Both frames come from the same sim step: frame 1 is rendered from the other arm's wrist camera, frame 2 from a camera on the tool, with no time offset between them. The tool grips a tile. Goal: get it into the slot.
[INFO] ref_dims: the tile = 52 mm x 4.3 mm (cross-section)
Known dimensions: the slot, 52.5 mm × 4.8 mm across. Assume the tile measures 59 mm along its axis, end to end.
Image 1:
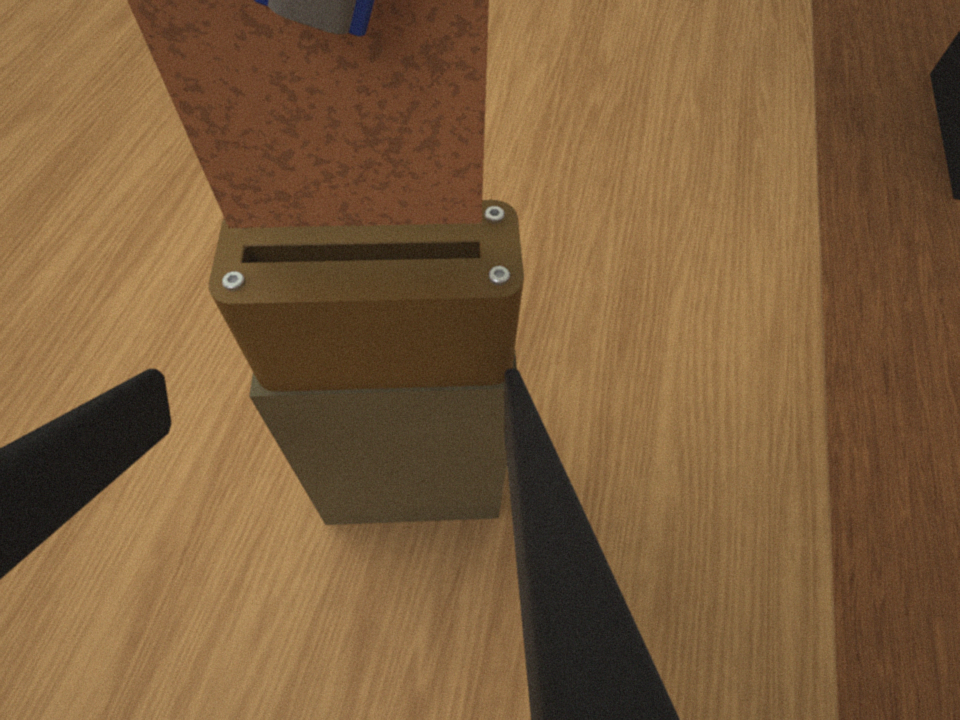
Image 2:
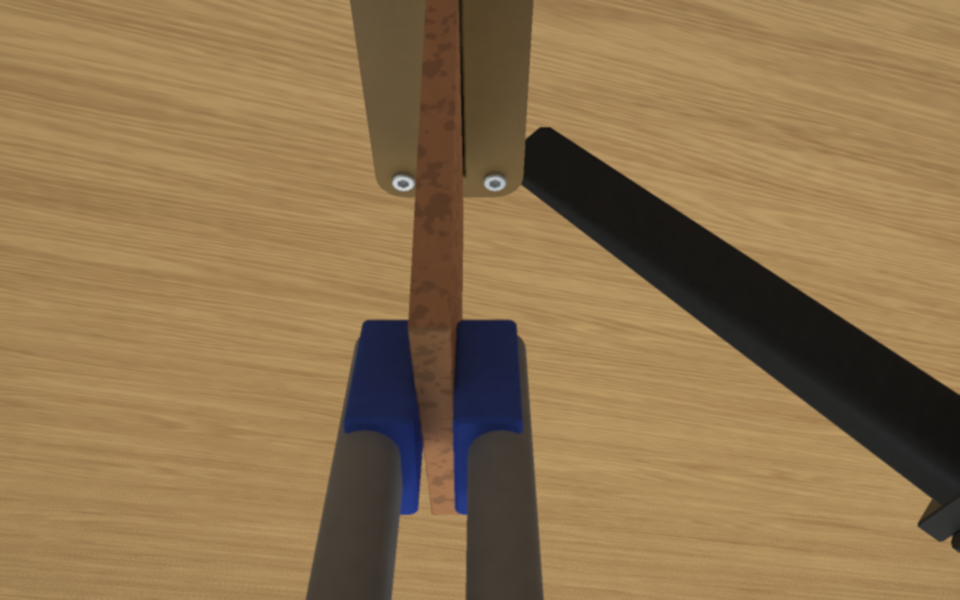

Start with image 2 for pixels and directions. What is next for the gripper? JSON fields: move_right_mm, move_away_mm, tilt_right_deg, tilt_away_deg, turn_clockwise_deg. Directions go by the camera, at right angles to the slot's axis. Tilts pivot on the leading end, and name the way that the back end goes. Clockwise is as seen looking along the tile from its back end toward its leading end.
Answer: {"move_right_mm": 0.0, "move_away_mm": 0.2, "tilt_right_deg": 0, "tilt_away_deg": 0, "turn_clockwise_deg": 0}
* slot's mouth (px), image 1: (362, 251)
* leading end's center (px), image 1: (356, 218)
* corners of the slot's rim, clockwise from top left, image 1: (244, 245), (479, 240), (480, 257), (241, 262)
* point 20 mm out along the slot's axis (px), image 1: (349, 183)
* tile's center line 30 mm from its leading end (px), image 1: (331, 93)
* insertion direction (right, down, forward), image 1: [-0.02, 0.52, 0.85]
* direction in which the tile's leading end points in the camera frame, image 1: [-0.02, 0.52, 0.85]
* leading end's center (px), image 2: (448, 112)
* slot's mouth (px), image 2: (449, 71)
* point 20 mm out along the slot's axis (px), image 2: (446, 156)
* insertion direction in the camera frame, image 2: [0.00, -0.82, 0.57]
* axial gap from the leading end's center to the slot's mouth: 10.3 mm
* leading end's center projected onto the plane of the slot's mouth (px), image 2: (449, 70)
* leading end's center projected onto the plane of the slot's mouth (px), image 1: (363, 251)
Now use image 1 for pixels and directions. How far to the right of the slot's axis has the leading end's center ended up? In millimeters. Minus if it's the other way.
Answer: 0.2
